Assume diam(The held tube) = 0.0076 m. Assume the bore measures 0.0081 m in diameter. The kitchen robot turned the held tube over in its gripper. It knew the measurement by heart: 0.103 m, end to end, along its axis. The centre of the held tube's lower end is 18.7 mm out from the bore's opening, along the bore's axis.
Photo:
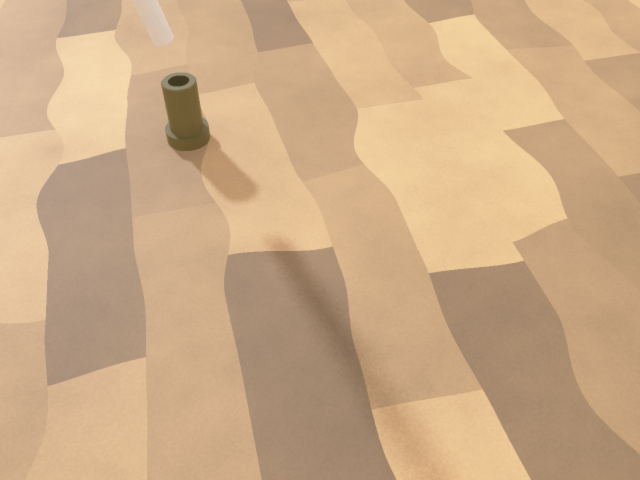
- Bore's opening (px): (178, 80)
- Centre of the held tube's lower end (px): (163, 39)
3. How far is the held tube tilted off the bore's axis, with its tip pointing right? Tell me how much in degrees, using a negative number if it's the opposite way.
13
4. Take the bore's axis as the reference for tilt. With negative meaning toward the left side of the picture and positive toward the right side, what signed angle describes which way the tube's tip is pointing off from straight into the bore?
+13°
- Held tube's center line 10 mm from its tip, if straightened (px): (158, 12)
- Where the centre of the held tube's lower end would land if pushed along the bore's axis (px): (172, 86)
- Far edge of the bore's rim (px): (177, 75)
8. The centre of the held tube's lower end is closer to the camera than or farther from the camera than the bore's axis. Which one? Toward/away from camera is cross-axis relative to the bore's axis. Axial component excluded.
Closer
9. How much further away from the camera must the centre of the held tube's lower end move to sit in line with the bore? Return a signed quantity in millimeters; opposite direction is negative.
3
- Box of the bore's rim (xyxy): [167, 75, 189, 86]
